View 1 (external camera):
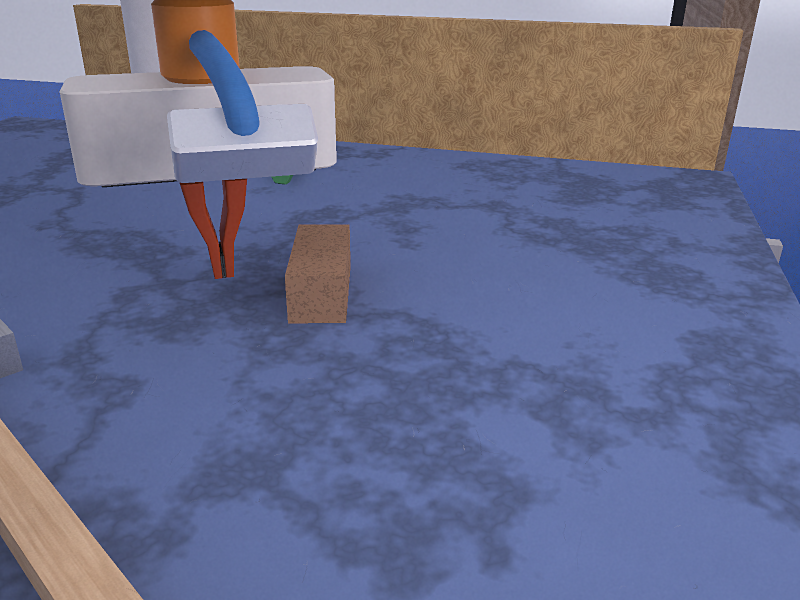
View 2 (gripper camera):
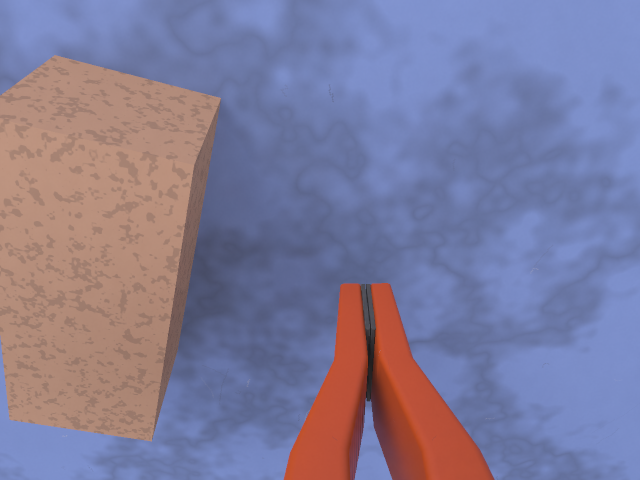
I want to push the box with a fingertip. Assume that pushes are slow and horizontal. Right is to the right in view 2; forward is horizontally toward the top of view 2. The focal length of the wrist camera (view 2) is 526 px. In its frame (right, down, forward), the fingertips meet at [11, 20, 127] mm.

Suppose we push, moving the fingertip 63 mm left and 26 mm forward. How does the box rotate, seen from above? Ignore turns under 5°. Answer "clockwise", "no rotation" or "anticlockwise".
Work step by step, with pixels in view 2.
The push goes from [363, 321] to [71, 233].
In view 2, it goes mostly left.
The center of mass is at [108, 269].
The push's line passes above the center of mass.
Pushing left, above the center of mass, turns it counterclockwise.
Answer: anticlockwise
